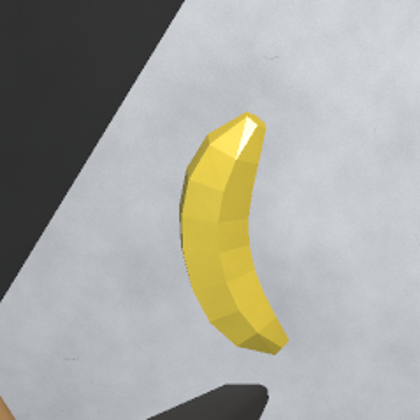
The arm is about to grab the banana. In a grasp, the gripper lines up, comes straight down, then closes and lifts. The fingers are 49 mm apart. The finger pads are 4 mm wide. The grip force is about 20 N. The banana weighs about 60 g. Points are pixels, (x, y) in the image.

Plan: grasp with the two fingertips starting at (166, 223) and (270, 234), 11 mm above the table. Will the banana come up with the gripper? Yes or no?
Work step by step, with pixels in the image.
Way in: clear.
The fingers overlap it by 17 mm from their tips.
Width at the pads: 31 mm
Once gripped, the pads press on it head-on.
Weight: about 60 g
Center of mass: (226, 244), 8 mm horizontally from the middle of where it's gripped
The pads can hold that.
Answer: Yes
